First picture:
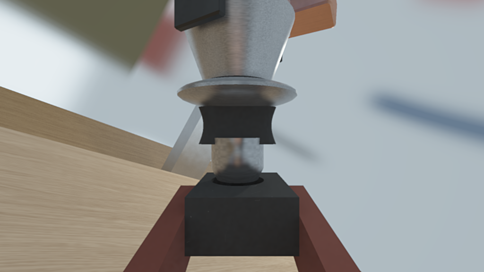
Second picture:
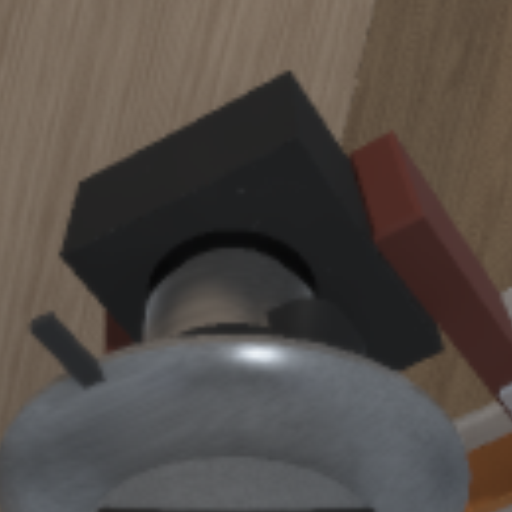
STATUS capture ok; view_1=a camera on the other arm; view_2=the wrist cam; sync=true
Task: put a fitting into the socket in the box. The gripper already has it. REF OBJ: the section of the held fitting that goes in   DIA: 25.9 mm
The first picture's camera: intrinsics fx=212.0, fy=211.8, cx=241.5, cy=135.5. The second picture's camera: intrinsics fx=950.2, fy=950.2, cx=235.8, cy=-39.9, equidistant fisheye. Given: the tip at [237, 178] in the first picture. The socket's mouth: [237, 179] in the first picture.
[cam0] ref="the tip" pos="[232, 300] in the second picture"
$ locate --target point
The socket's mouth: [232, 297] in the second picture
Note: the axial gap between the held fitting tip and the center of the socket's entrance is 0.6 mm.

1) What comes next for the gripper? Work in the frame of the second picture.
It's lined up and straight, so slide it straight in.
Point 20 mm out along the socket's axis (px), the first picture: [237, 139]
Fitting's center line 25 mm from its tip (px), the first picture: [237, 127]
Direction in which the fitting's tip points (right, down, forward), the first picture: [0.00, 1.00, 0.01]
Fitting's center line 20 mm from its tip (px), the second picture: [232, 391]
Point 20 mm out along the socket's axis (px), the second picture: [232, 388]
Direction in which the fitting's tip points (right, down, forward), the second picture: [0.00, -0.33, 0.94]
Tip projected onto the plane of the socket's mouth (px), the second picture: [232, 297]
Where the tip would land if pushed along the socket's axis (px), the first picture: [237, 179]
